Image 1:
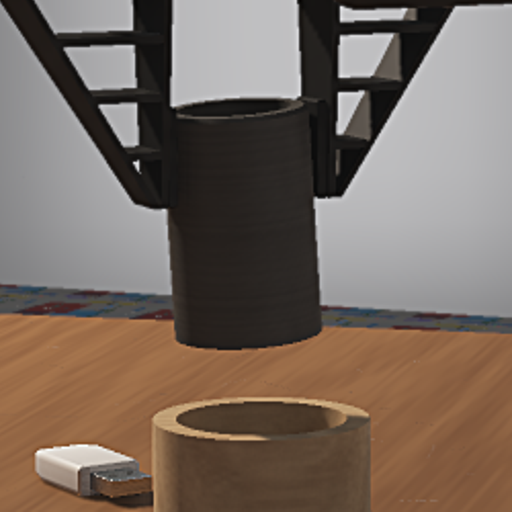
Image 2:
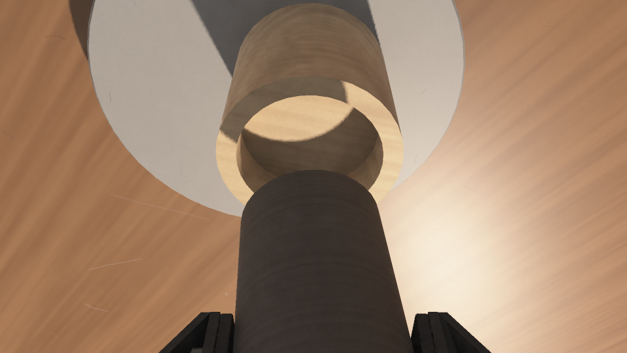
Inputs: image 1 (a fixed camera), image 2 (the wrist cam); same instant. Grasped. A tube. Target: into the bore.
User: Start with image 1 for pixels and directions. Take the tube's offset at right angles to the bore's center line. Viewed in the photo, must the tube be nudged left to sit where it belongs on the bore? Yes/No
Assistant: No

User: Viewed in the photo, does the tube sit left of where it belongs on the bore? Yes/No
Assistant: Yes

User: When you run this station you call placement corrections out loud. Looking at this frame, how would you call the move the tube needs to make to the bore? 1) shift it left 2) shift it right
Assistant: 2

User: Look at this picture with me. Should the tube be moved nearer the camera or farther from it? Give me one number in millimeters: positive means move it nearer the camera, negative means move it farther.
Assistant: +5 mm

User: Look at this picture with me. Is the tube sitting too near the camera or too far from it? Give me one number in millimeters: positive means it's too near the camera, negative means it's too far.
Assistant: -5 mm

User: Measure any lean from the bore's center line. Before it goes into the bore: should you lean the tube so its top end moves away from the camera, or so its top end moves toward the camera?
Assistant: away

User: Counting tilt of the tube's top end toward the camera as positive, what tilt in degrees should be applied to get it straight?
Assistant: -3°

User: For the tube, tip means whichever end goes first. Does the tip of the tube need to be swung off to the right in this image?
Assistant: No.

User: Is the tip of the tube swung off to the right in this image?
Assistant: Yes.

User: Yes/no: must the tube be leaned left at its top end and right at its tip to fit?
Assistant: no
